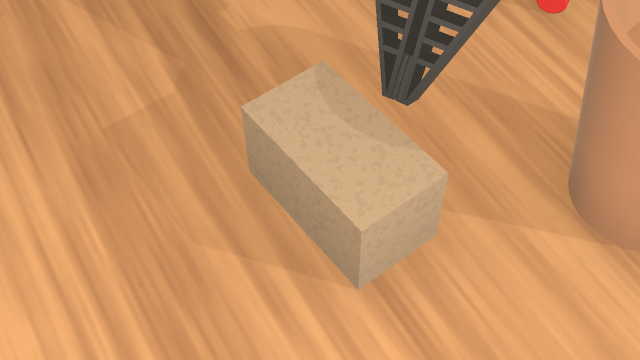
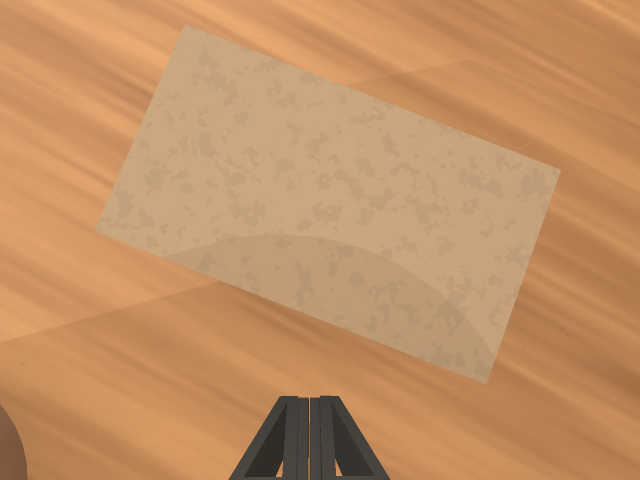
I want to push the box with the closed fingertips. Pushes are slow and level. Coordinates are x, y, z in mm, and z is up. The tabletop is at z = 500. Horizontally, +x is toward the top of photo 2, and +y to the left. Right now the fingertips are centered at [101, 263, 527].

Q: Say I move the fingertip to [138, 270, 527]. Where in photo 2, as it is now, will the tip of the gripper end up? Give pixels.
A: [279, 244]

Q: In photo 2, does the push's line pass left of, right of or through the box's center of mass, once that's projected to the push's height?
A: Left of it

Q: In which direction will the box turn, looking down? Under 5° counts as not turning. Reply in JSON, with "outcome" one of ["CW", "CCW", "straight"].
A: {"outcome": "CW"}

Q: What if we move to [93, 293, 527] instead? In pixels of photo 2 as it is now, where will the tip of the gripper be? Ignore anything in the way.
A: [164, 458]

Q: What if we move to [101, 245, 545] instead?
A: [413, 453]

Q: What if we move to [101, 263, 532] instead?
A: [309, 427]
